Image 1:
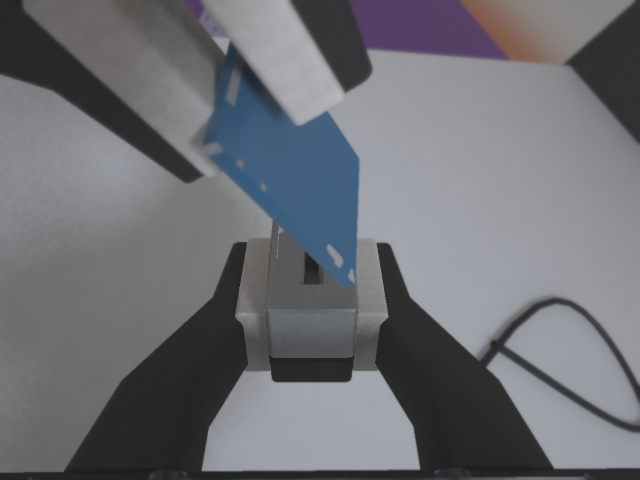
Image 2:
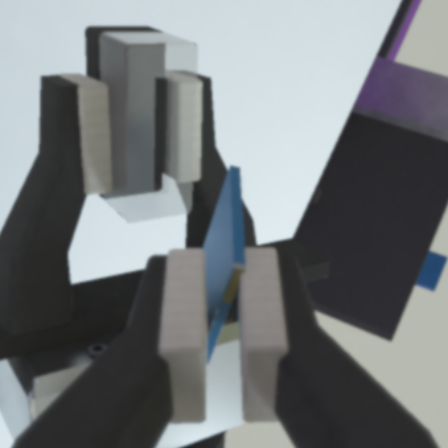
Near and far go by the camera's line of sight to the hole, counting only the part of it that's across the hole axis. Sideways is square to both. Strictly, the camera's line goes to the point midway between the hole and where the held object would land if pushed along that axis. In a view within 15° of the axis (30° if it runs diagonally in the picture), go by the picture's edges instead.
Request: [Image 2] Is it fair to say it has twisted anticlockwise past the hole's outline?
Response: No

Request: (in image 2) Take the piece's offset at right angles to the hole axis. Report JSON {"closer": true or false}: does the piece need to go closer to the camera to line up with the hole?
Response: {"closer": true}

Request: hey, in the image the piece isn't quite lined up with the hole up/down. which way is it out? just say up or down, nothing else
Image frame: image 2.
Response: down

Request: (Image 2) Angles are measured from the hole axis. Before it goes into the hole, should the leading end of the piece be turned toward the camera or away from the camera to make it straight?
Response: toward

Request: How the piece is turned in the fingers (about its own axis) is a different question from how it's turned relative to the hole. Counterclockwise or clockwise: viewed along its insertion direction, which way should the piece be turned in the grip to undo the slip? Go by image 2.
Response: It should be turned counterclockwise in the grip.

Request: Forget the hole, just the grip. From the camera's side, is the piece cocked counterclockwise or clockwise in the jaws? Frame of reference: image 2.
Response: clockwise

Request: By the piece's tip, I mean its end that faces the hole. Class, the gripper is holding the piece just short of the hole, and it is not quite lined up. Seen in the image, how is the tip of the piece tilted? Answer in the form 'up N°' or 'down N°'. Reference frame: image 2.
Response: up 27°

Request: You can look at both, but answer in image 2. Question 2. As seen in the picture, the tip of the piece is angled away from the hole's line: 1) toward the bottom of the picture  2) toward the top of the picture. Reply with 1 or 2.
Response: 2
